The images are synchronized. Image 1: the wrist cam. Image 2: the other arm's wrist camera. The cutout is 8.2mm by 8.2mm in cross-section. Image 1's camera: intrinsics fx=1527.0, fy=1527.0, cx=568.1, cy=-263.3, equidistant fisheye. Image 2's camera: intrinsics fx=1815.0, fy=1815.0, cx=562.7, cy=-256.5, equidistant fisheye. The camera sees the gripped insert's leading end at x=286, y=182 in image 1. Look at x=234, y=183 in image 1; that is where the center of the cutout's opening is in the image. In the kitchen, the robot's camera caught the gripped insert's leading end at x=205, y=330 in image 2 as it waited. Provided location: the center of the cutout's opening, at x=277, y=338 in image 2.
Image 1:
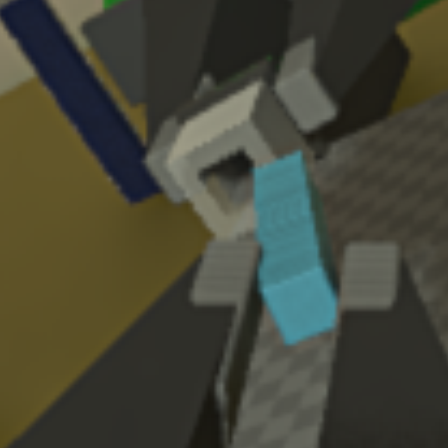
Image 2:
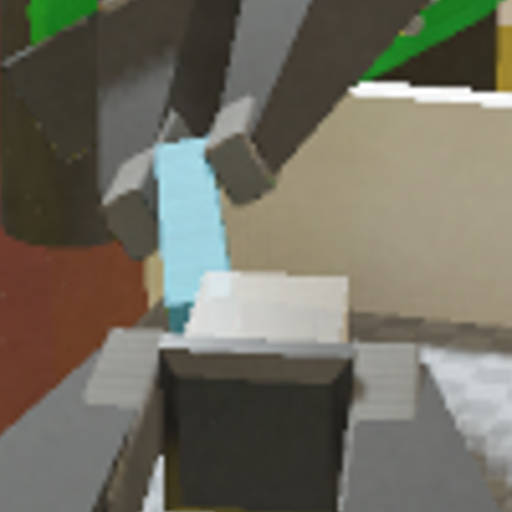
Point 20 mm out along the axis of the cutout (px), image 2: x=294, y=265
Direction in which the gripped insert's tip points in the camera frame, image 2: [0.23, 0.14, -0.96]
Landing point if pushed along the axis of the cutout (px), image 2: x=199, y=352

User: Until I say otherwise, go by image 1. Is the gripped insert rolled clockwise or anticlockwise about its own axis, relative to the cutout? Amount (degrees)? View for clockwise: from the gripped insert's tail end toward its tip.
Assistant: Clockwise, 10°

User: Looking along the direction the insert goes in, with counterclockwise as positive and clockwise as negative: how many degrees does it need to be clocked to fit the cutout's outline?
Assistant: 10°
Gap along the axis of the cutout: 5.4 mm
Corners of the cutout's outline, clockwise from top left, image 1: x=195, y=173, x=242, y=147, x=274, y=192, x=227, y=218
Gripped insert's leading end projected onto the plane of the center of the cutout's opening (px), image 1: x=290, y=168
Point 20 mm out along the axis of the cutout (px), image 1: x=214, y=241

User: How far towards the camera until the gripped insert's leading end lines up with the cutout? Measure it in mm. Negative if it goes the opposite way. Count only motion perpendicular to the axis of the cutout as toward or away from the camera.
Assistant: -4.9

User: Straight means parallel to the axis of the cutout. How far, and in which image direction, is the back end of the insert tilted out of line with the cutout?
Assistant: 6° to the right

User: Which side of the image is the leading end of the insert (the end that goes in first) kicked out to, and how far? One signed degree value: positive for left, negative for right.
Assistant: 6°

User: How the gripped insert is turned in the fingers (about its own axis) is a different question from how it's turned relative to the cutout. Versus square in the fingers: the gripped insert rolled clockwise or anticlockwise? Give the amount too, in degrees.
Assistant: Anticlockwise, 22°
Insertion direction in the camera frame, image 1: [-0.08, -0.11, 0.99]
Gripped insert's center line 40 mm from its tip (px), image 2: x=190, y=192

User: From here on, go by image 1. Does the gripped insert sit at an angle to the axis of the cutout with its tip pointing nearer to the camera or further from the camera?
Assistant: Further
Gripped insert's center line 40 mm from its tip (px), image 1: x=299, y=278
